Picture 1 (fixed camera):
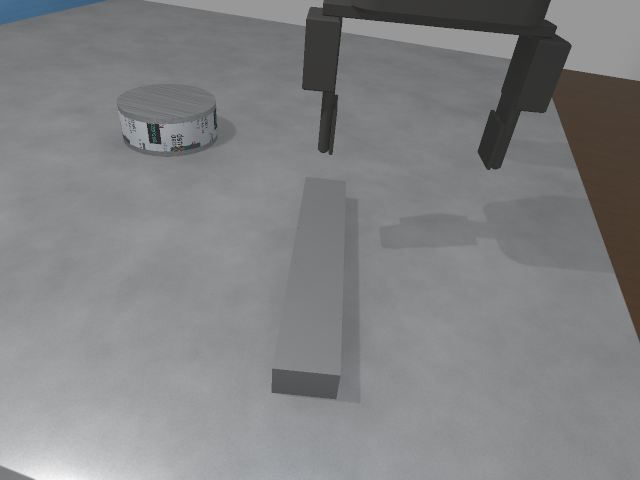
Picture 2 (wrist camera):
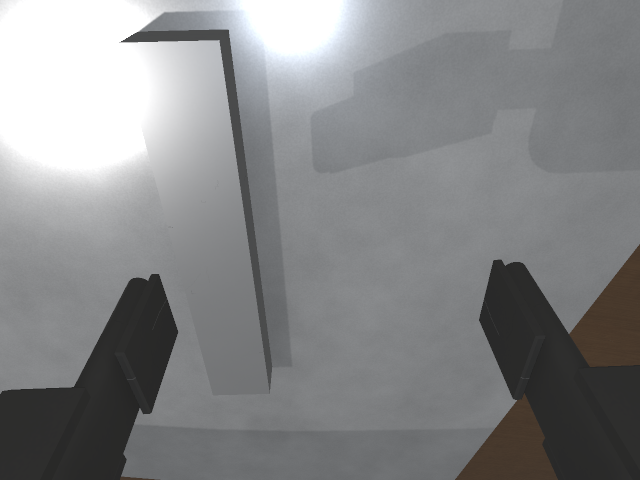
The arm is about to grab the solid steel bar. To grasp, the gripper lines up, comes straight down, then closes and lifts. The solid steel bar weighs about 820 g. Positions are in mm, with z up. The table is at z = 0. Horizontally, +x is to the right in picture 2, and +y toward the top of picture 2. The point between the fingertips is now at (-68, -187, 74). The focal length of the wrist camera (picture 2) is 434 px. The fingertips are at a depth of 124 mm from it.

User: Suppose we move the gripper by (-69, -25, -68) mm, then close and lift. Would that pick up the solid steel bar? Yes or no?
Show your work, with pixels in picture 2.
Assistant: Open fingertips: (65, 239) and (267, 231)
Their height above the table: 6 mm
Way in: clear.
The fingers overlap it by 13 mm from their tips.
Width at the pads: 32 mm
Once gripped, the pads press on it head-on.
Weight: about 820 g
Center of mass: (218, 254), 9 mm horizontally from the middle of where it's gripped
The pads can hold that.
Answer: Yes

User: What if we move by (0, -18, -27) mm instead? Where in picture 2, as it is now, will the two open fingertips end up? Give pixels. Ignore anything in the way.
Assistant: (199, 288) and (450, 277)

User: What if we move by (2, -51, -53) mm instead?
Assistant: (226, 303) and (425, 294)

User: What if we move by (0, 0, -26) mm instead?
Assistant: (190, 249) and (459, 237)

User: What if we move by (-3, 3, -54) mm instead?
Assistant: (197, 200) and (432, 190)

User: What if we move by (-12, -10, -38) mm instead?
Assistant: (171, 251) and (414, 241)

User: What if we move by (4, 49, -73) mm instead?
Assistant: (208, 62) and (460, 50)

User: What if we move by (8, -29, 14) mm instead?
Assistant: (204, 409) and (506, 397)

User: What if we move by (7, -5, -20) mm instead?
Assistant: (210, 273) and (483, 261)
